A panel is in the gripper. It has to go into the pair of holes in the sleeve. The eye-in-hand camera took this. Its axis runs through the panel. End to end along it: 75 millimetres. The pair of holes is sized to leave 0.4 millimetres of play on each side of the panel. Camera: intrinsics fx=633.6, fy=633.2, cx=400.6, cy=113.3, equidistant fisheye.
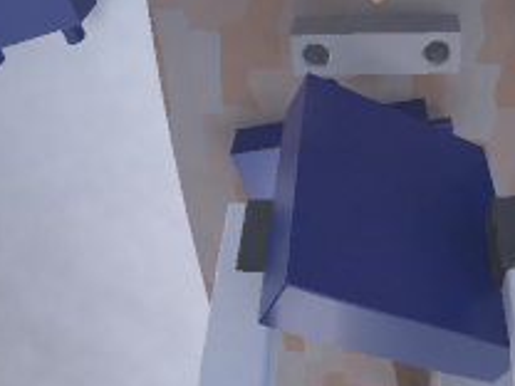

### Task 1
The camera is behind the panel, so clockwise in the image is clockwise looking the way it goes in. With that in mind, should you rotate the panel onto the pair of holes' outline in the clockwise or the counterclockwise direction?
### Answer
Rotate it in the counterclockwise direction.
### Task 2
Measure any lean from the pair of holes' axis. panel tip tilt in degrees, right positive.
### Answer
-2
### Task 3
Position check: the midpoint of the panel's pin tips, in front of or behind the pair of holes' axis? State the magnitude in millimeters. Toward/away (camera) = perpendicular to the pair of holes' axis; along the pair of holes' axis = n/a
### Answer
behind, 6.6 mm
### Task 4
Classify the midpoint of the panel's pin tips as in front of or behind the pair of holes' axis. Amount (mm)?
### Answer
behind, 6.6 mm
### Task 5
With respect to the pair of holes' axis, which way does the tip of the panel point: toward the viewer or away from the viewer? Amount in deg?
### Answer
away, 1°
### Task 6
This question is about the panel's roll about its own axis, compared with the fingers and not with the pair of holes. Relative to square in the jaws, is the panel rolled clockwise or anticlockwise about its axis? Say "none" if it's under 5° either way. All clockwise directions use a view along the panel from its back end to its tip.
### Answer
clockwise
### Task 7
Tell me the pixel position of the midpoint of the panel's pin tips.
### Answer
[386, 112]
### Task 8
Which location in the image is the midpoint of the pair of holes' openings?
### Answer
[376, 54]
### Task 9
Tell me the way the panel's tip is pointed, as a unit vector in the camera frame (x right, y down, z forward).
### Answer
[-0.06, -0.59, 0.81]
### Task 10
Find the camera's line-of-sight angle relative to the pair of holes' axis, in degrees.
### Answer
32°
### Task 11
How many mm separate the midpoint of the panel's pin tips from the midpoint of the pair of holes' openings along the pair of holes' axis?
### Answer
19.9 mm
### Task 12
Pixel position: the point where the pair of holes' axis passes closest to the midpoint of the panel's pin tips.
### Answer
[376, 93]
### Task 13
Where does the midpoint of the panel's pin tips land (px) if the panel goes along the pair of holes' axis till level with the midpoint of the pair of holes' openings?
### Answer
[385, 72]
